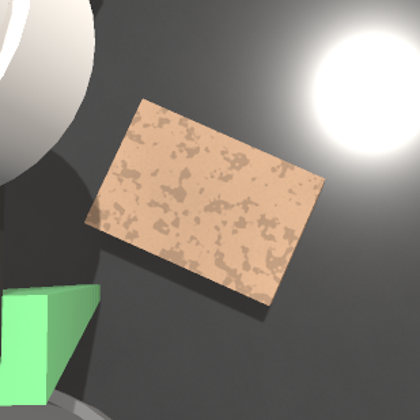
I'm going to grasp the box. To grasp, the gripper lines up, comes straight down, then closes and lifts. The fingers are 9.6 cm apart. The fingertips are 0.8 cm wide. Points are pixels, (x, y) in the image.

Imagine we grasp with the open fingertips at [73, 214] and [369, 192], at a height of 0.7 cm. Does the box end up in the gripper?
Yes
